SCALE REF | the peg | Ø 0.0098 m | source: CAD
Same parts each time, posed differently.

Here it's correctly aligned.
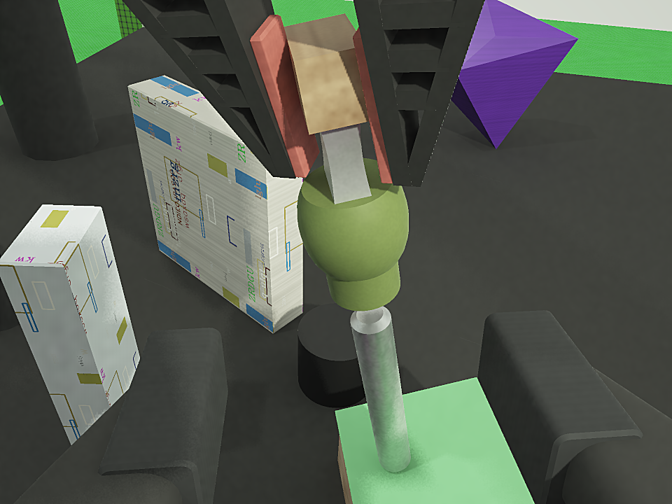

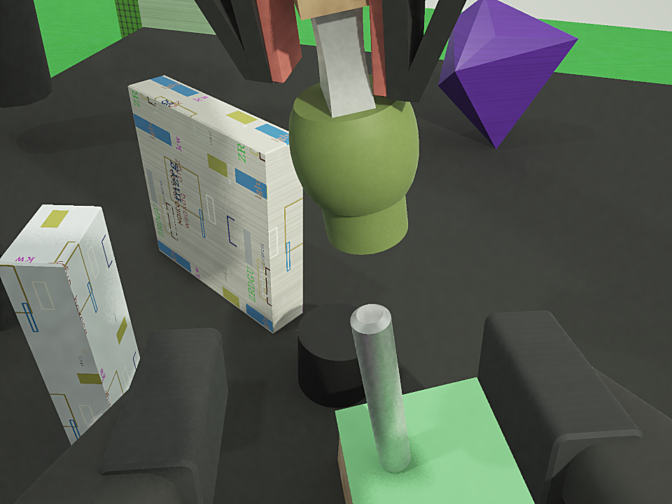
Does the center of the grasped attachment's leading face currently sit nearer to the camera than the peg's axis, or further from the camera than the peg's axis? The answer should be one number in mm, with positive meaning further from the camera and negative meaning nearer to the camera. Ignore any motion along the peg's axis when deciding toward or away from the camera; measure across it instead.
-5

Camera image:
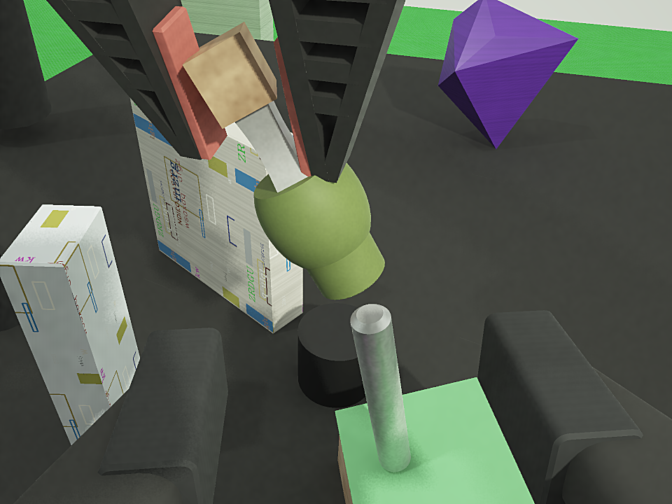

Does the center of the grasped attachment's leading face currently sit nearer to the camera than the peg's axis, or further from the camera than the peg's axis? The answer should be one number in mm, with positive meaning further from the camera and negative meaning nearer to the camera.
1

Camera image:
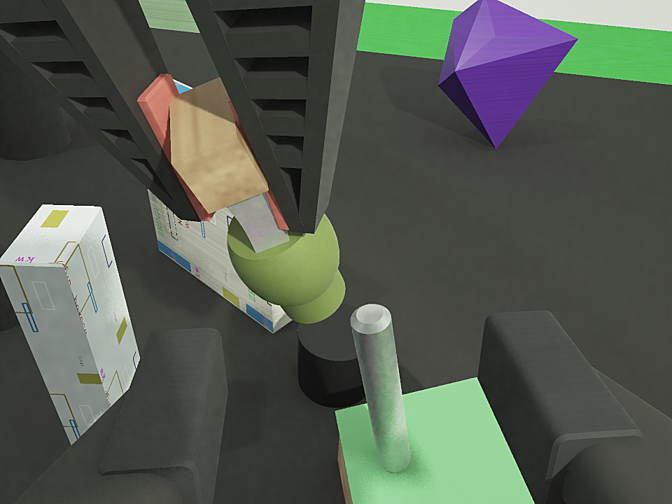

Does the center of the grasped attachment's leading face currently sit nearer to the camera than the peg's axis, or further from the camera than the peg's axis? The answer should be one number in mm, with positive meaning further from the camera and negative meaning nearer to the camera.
6

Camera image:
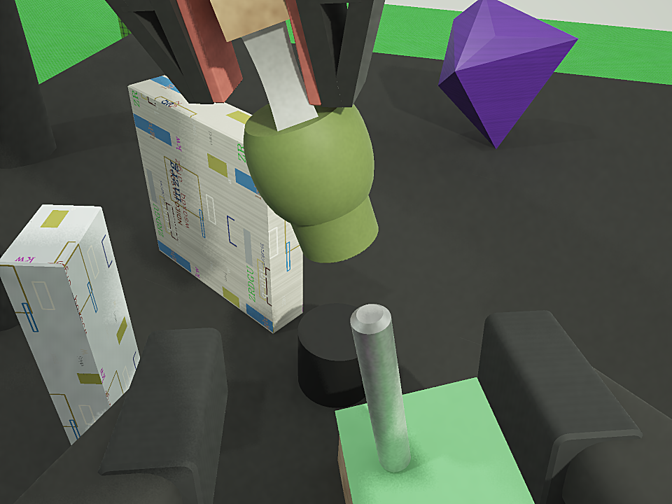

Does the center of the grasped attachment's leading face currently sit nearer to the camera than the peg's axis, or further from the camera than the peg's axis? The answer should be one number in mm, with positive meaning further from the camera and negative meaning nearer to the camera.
-4

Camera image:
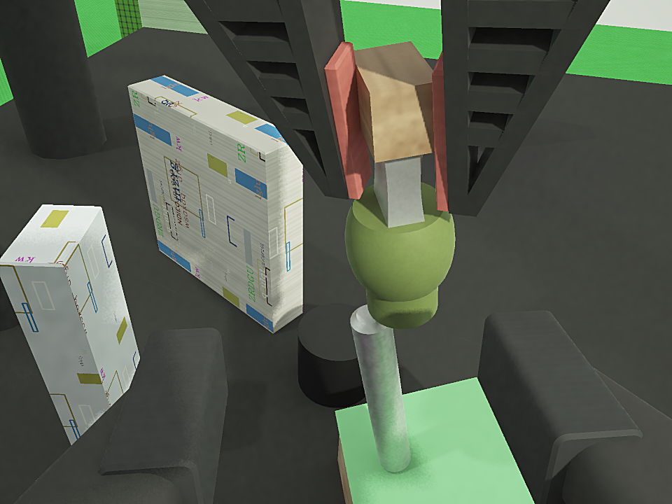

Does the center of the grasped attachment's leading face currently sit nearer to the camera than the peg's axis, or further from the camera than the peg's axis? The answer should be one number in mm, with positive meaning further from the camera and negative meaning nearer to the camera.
-1

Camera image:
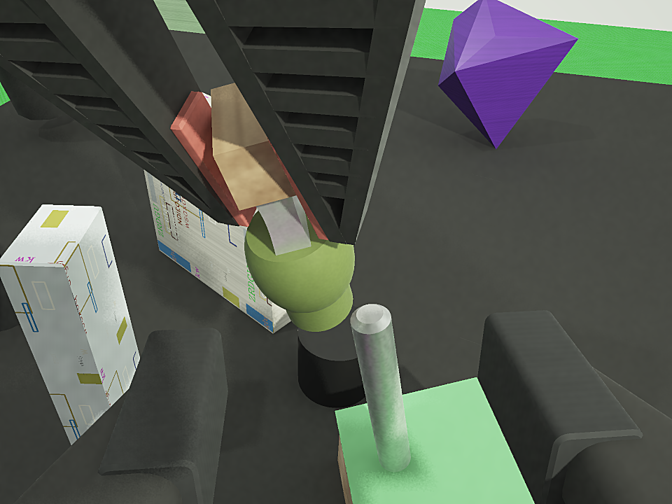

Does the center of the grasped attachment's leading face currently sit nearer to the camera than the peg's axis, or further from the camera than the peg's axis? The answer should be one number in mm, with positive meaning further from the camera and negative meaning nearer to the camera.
4

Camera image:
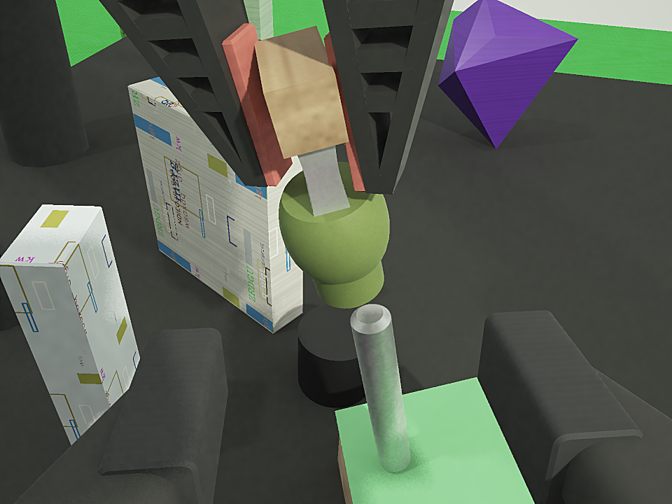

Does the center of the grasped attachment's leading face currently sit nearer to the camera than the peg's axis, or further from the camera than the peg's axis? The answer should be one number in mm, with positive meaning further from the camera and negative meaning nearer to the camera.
4
